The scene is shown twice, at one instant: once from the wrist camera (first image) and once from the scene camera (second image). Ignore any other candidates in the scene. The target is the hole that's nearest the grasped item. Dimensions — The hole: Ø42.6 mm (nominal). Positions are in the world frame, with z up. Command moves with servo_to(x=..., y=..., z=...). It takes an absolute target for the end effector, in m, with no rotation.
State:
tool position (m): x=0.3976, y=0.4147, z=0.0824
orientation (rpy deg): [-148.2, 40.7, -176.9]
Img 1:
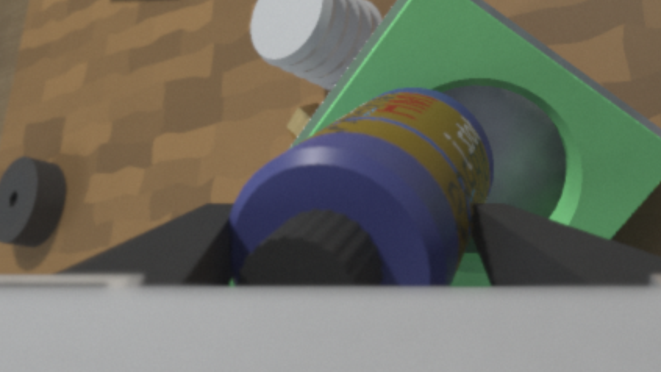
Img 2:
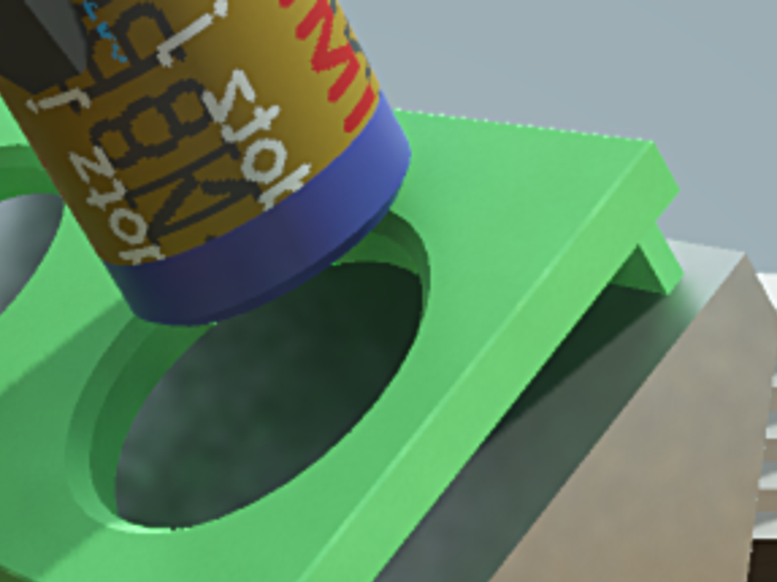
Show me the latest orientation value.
[-148.2, 40.7, -176.9]
